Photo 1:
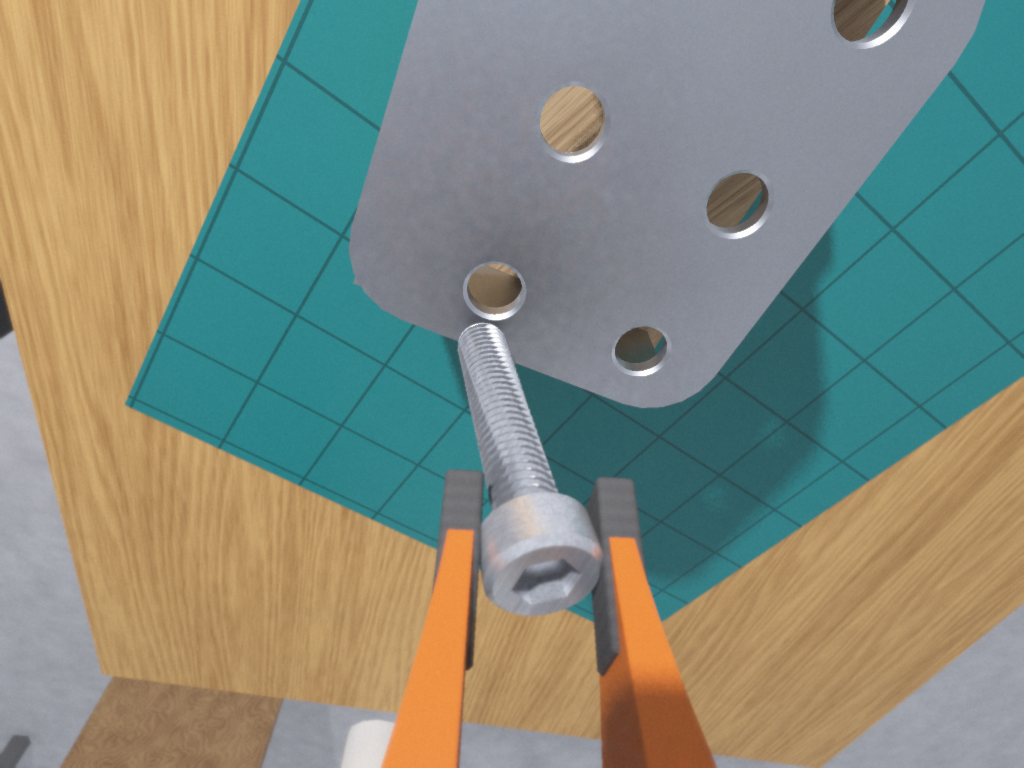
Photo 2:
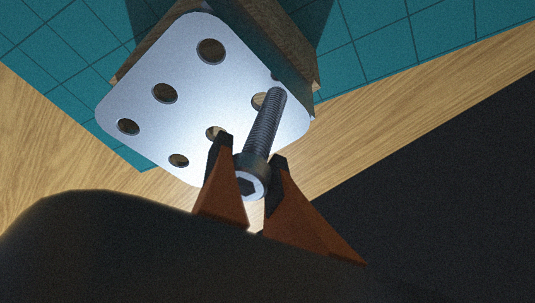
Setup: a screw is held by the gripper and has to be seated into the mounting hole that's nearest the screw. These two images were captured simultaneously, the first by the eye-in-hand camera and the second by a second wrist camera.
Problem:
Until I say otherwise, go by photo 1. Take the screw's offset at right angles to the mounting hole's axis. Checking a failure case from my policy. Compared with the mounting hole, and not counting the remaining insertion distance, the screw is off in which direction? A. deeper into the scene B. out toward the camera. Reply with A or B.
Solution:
A

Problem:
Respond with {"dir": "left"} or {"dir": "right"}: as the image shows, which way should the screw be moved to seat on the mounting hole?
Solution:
{"dir": "right"}

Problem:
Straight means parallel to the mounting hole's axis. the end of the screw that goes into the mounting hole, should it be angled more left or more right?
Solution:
right

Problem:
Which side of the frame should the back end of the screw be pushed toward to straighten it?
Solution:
Left
